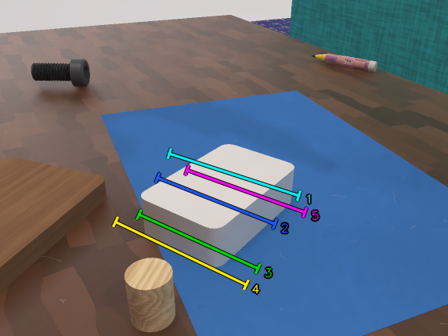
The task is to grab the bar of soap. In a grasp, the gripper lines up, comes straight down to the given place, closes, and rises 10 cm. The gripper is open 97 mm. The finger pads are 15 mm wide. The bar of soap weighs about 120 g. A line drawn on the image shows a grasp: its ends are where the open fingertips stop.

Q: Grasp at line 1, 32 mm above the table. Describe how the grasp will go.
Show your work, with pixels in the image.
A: Open fingertips: (169, 153) and (298, 195)
Way in: clear.
Between the pads: nothing. They close 5 mm short of it.
Answer: The fingers miss it, and close on air.
